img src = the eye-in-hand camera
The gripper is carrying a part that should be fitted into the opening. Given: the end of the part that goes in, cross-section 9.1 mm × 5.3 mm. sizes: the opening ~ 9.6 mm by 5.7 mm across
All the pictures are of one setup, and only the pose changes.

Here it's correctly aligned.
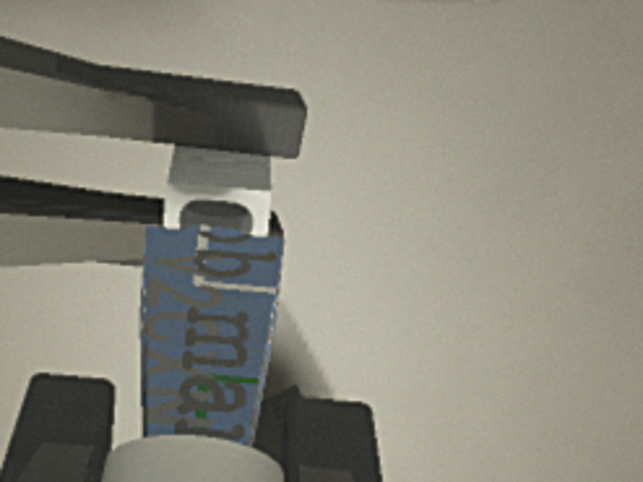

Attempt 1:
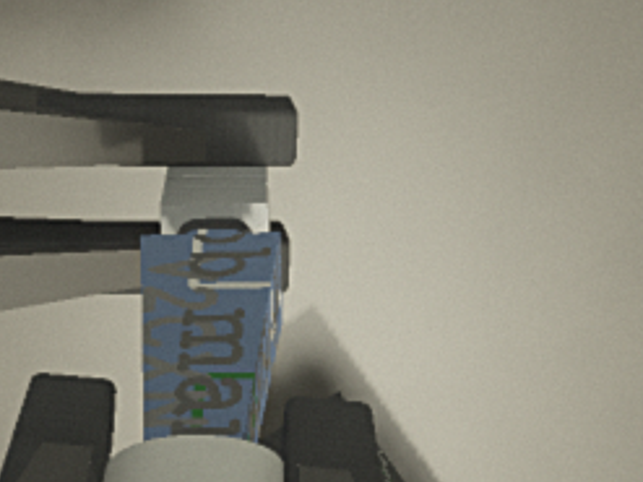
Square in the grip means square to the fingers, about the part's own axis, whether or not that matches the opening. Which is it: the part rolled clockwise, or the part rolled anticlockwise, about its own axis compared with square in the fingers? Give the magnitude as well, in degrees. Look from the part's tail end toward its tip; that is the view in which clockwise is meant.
7.1° anticlockwise
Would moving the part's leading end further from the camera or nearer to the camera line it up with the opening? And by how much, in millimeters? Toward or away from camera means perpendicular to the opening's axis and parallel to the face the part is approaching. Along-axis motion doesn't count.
0.0 mm
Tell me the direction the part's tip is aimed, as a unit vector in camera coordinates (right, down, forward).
[0.04, -0.28, 0.96]
